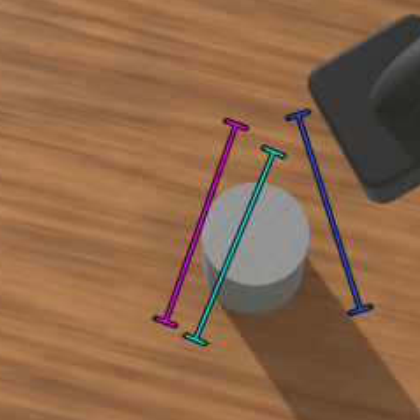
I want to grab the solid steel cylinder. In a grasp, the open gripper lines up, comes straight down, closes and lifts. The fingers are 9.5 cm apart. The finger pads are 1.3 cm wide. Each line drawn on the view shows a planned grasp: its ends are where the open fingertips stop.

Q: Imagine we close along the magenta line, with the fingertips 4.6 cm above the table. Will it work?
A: No
